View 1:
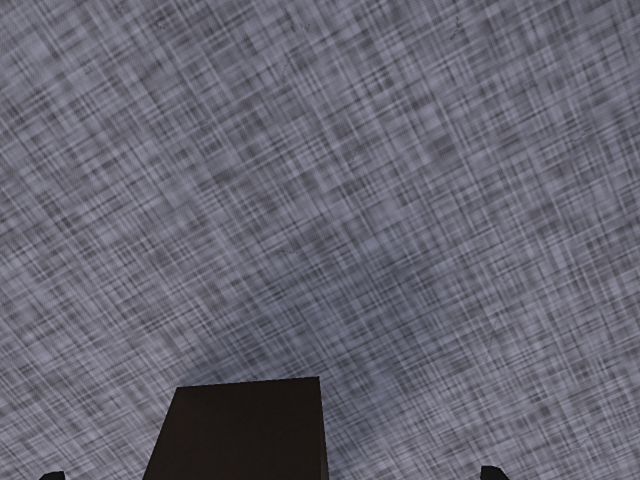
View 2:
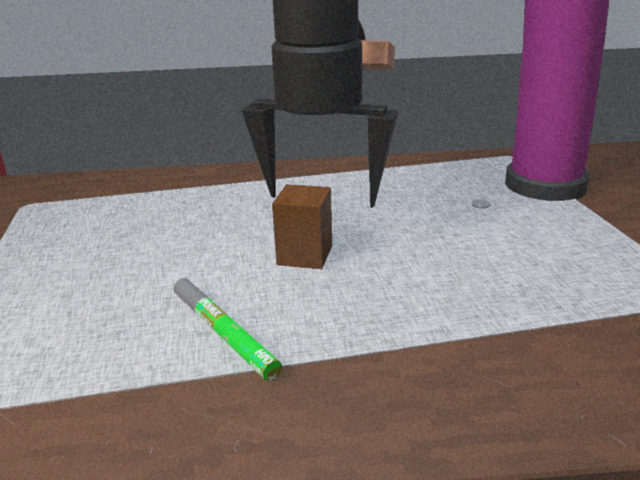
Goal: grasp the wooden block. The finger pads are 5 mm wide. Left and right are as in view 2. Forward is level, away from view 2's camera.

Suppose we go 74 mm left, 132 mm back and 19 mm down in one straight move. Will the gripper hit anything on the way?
No
